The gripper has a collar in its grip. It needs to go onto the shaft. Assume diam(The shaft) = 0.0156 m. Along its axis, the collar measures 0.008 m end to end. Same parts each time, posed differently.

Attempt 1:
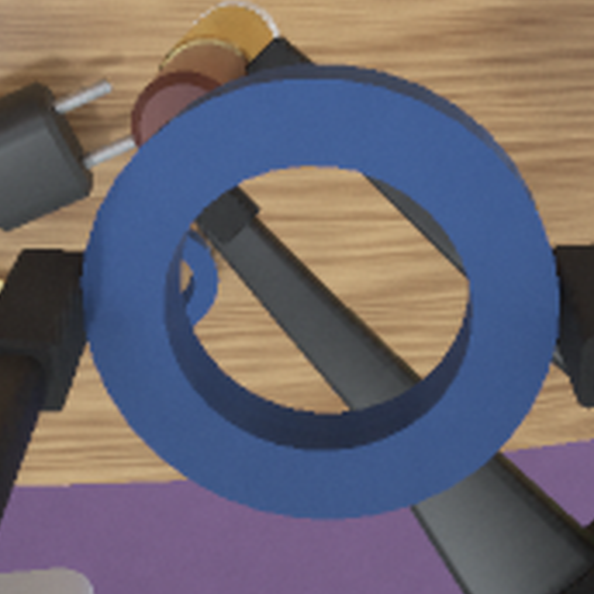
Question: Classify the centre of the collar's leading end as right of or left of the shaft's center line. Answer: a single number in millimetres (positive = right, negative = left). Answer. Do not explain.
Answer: 19.7
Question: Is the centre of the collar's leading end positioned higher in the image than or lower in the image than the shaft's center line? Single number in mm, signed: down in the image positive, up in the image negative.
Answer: 3.5
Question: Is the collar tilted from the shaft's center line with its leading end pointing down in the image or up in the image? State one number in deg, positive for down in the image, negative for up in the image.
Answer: -0.2
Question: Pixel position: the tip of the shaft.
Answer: [184, 128]
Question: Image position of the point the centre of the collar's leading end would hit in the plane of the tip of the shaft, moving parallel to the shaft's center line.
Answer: [327, 154]
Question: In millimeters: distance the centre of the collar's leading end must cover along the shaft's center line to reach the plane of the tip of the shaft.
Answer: Unclear from nearly end-on: about 44 to 61 mm. A side view would help.

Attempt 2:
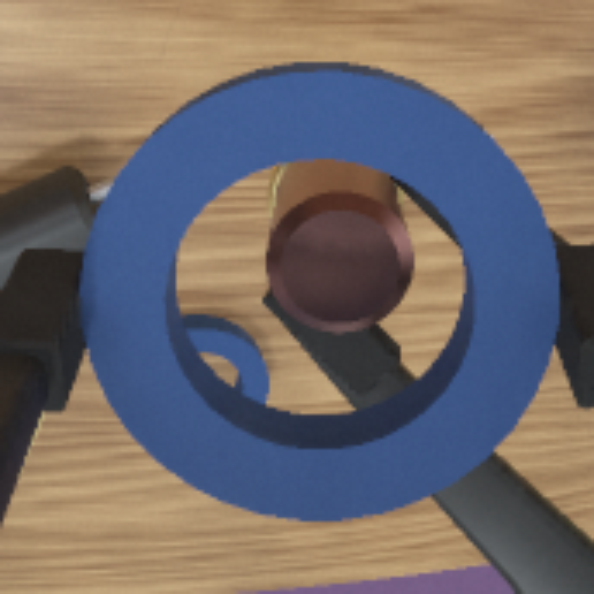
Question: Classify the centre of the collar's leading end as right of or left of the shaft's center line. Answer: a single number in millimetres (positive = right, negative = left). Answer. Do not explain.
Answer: -2.0
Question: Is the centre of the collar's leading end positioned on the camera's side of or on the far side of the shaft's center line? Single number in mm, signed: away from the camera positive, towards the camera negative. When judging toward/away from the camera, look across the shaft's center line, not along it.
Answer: -1.8
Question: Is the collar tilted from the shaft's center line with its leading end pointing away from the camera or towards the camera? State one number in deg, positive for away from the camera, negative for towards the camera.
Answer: 0.1
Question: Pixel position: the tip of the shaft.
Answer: [340, 267]
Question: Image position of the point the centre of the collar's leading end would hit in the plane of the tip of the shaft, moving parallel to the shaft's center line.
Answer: [319, 251]
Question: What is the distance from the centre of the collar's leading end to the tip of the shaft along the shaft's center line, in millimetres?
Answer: 11.1 mm

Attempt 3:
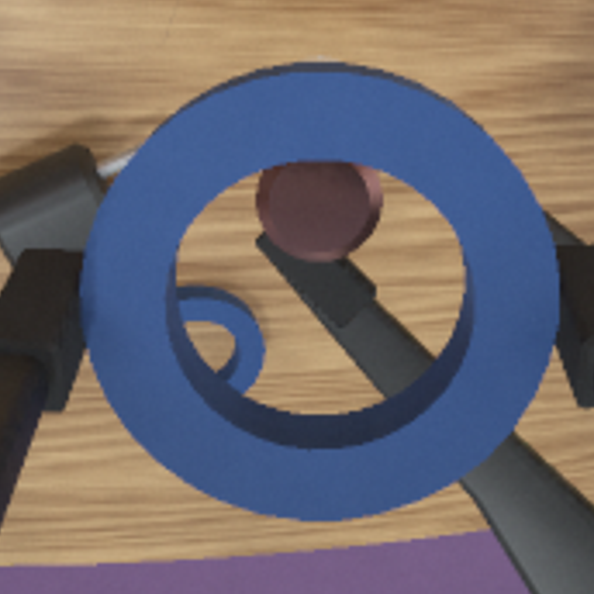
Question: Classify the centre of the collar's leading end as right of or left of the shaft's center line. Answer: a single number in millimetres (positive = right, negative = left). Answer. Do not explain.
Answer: 0.0
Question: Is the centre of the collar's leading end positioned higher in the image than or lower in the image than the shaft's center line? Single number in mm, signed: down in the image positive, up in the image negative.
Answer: 0.0
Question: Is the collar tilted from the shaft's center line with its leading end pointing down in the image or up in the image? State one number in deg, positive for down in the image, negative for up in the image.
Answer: 0.0
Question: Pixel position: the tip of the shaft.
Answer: [319, 203]
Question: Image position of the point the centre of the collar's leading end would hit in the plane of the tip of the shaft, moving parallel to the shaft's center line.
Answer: [319, 203]
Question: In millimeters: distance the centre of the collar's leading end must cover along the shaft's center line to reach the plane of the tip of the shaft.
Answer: Unclear from nearly end-on: about 25 to 40 mm. A side view would help.
